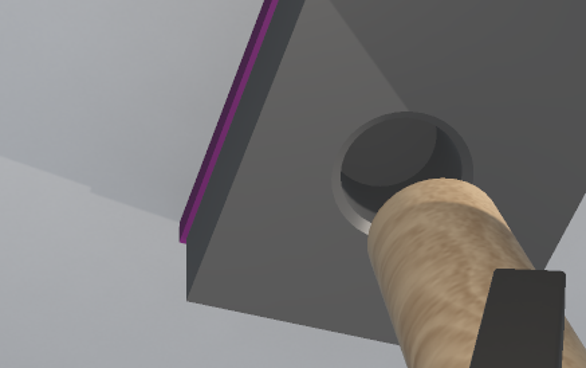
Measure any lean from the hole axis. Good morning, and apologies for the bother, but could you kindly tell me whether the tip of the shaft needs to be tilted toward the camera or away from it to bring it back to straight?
Away
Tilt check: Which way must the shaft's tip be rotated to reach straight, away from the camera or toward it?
The tip must be rotated 3° away from the camera.
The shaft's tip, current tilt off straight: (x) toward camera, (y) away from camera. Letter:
x
